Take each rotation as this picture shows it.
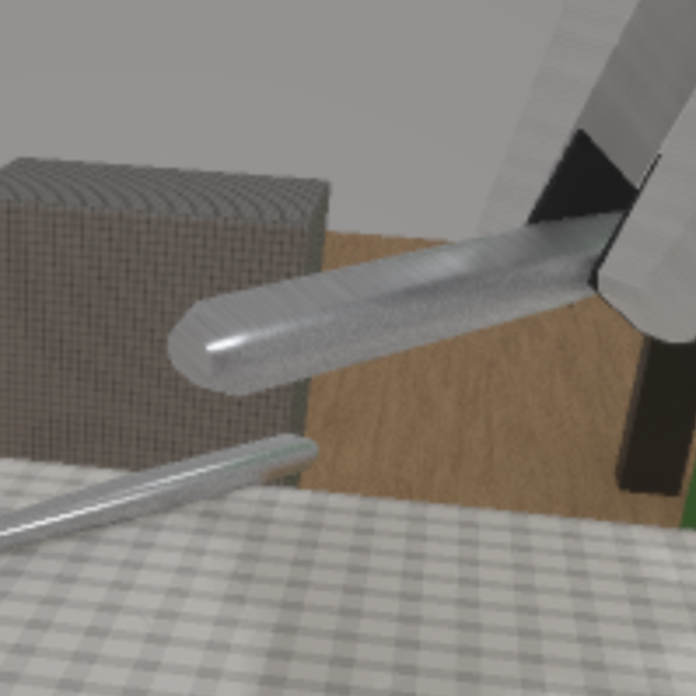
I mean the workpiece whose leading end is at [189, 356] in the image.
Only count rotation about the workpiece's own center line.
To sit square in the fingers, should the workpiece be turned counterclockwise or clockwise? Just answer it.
Counterclockwise
